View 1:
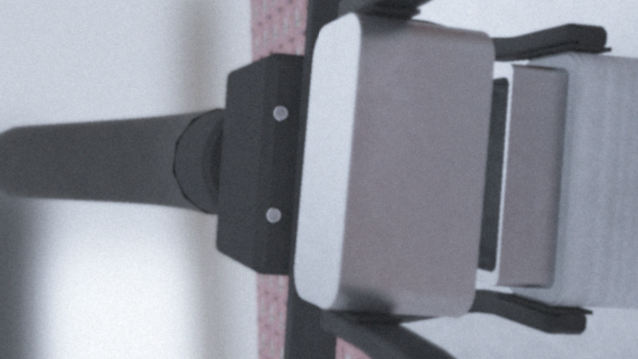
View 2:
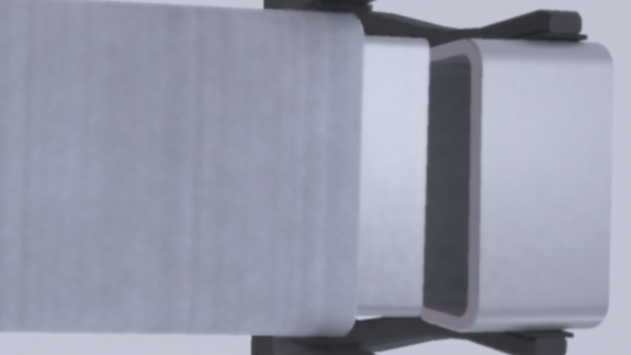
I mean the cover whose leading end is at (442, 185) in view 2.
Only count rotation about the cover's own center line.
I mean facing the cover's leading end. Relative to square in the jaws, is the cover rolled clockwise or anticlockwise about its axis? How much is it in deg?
0°

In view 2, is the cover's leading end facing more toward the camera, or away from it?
toward
